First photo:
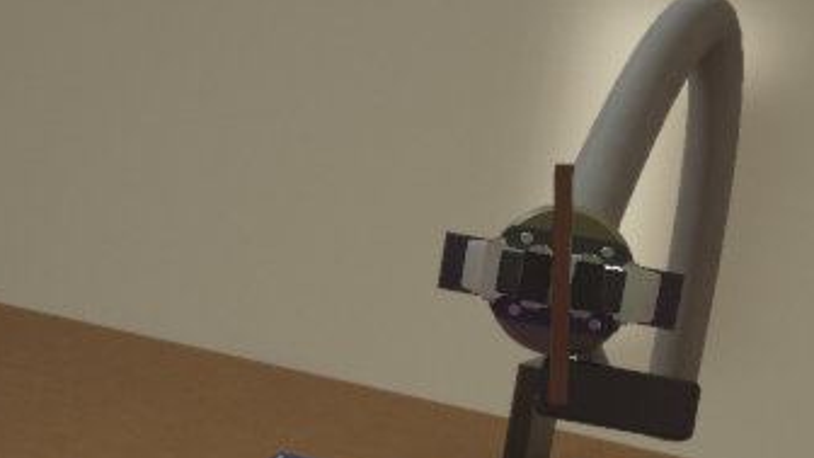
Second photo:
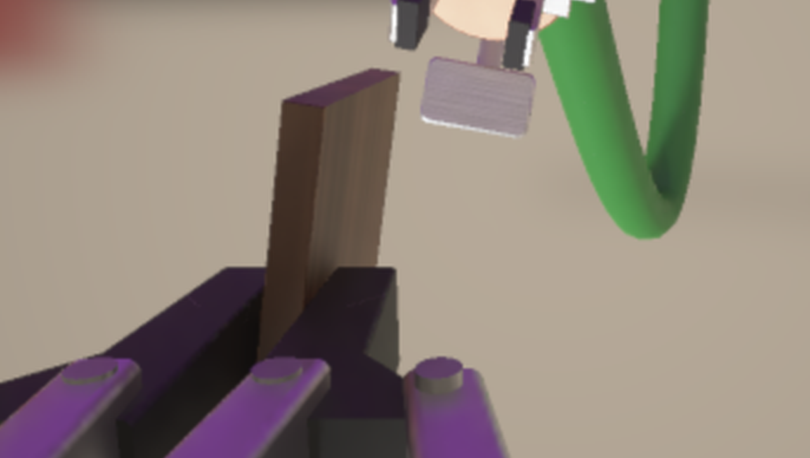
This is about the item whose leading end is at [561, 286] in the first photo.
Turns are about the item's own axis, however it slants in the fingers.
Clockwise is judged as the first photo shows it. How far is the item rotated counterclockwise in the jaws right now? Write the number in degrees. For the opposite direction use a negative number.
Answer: +9

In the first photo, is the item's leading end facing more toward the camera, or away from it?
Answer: toward

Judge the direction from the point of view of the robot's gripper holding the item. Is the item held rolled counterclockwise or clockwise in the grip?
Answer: clockwise

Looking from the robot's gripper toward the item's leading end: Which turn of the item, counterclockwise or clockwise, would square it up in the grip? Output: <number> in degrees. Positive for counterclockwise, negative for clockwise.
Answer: +9
